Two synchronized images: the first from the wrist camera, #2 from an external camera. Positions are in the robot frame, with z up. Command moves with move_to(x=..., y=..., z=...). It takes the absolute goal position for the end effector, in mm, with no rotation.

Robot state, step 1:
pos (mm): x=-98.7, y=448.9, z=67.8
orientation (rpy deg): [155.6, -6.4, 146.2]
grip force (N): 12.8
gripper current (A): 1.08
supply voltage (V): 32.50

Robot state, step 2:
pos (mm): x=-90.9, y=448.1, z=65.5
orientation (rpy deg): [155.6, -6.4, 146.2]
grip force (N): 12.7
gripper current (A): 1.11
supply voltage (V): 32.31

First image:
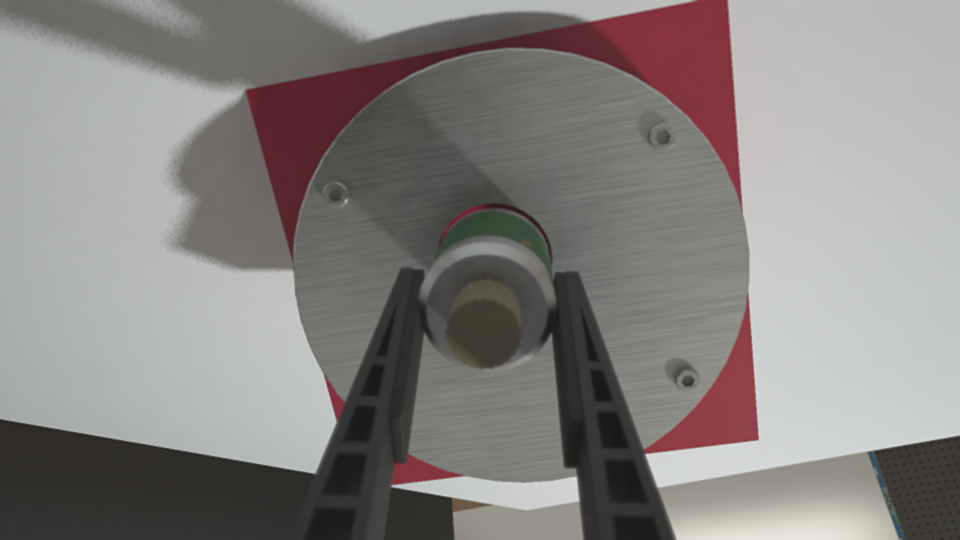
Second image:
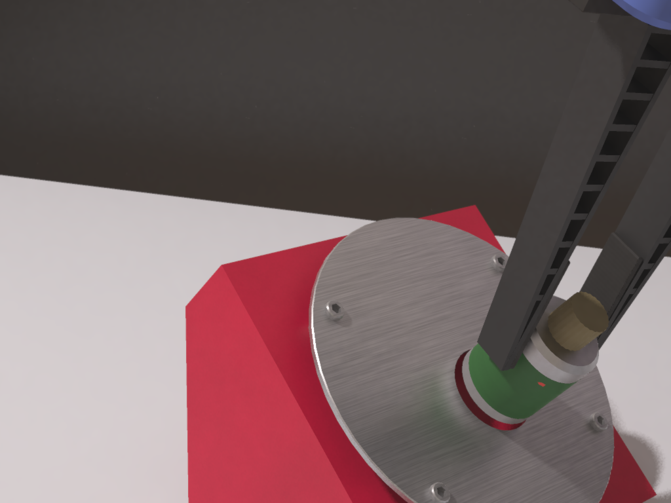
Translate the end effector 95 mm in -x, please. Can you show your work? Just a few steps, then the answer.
Now at x=-90.9, y=448.1, z=65.5
Move by x=-95.0, y=0.0, z=0.0
x: -90.9 - 95.0 = -185.9
y: 448.1 + 0.0 = 448.1
z: 65.5 + 0.0 = 65.5
Answer: move_to(x=-185.9, y=448.1, z=65.5)
